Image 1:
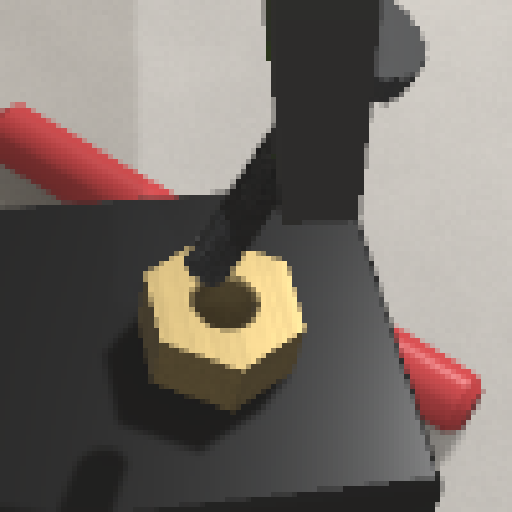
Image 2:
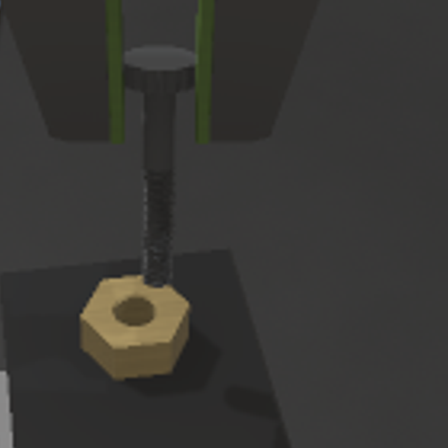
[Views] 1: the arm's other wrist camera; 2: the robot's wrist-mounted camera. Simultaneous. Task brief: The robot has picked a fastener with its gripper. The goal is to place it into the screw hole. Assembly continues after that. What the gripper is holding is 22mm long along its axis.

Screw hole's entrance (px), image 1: (224, 301)
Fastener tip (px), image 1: (205, 267)
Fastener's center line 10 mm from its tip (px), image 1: (274, 167)
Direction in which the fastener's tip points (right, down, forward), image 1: [-0.43, 0.65, 0.62]
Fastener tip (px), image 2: (157, 281)
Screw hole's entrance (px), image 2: (135, 309)
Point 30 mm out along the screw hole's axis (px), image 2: (133, 57)
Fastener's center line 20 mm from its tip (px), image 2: (159, 81)
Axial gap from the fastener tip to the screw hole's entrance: 5.9 mm
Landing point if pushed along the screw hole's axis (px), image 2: (157, 325)
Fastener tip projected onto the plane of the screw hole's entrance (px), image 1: (193, 326)
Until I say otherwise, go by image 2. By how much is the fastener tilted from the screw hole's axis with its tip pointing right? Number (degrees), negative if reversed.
-1
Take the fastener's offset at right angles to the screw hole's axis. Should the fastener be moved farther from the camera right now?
Yes
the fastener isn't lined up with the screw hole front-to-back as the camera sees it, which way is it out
forward, toward the camera
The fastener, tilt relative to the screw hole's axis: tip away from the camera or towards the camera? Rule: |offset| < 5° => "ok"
Towards
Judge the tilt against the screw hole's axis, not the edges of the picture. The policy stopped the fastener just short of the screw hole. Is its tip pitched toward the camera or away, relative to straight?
Its tip is pitched toward the camera.
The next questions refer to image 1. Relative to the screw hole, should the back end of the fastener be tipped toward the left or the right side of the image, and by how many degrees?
Toward the left side, 16 degrees
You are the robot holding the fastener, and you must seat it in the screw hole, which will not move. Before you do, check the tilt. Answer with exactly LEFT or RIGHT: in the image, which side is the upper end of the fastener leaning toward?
RIGHT
